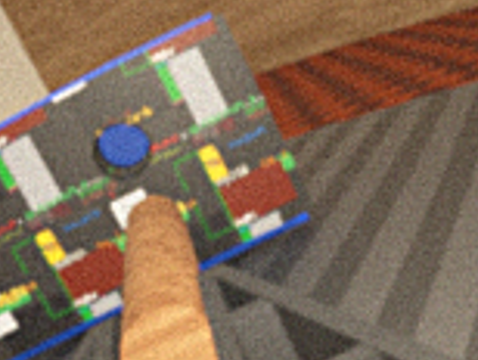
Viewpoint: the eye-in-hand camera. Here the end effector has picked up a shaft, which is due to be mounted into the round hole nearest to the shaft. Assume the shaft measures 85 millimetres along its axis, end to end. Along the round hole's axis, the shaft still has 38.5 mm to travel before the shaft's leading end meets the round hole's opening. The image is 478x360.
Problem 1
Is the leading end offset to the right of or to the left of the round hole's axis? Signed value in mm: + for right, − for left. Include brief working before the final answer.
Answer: Leading end at (154, 224), round hole at (122, 151)
Gap along the axis ≈ 38.5 mm
Pushed straight in, it lands at (151, 194)
Its miss has a component of 28.3 px right
Scale that way ≈ 3.26 px/mm
Offset = 28.3 / 3.26 = 8.7 mm
Answer: 8.7
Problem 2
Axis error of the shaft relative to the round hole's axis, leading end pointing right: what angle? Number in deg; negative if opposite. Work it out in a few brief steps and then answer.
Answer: Leading end at (154, 224)
50 mm back along its center line: (162, 282)
If it were straight, that would be at (161, 285)
The difference has a component of 0.7 px right
At about 5.21 px/mm, that's 0.7 / 5.21 = 0.1 mm
Its rear end leans asin(0.1 / 50) = 0° that way
Answer: 0
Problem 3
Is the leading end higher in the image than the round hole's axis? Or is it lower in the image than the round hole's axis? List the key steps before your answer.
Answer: Leading end at (154, 224), round hole at (122, 151)
Gap along the axis ≈ 38.5 mm
Pushed straight in, it lands at (151, 194)
Its miss has a component of 43.4 px toward the bottom of the picture
Scale that way ≈ 3.19 px/mm
Offset = 43.4 / 3.19 = 13.6 mm
Answer: lower
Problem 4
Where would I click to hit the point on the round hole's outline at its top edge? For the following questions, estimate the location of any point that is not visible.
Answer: (122, 124)
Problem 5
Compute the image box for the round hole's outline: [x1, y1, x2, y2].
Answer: [95, 124, 150, 178]
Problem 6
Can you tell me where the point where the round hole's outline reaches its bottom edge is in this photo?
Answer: (123, 178)
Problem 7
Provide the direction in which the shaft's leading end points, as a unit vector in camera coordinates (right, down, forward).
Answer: [-0.06, -0.37, 0.93]
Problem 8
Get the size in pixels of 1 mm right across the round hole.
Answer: 3.3
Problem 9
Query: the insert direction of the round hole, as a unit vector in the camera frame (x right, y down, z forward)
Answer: [-0.06, -0.38, 0.92]
